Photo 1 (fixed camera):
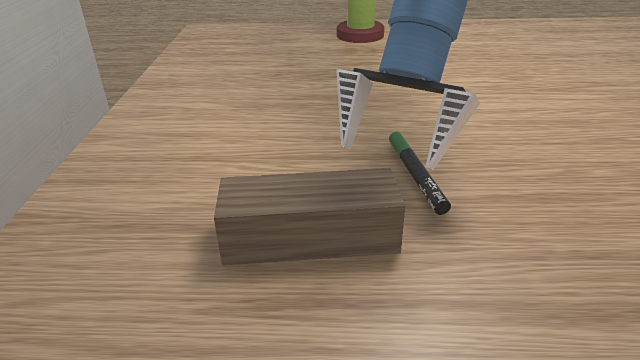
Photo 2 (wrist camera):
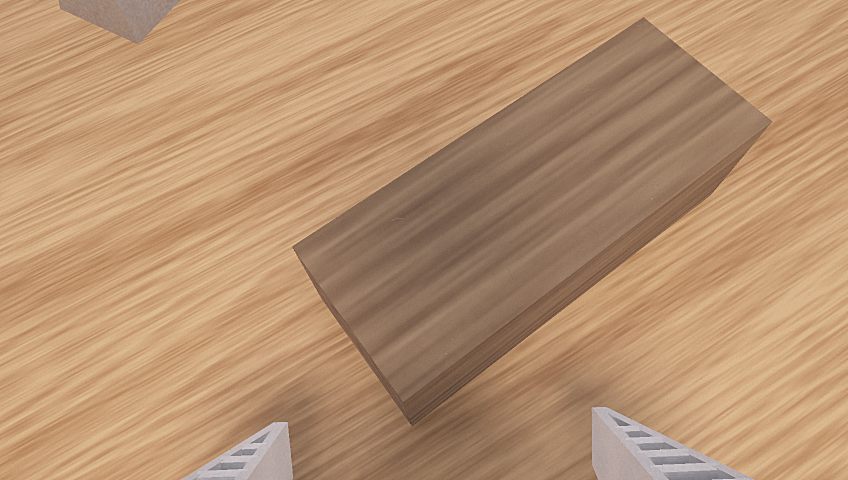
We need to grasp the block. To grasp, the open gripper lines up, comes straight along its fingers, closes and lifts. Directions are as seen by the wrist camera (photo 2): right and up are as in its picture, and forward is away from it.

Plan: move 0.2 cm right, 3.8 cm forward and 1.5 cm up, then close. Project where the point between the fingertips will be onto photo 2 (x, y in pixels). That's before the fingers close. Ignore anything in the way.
(443, 357)

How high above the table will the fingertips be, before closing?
2.3 cm

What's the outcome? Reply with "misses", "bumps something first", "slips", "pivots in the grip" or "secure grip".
slips

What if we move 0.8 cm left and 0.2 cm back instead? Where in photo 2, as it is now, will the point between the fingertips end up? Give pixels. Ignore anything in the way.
(409, 446)
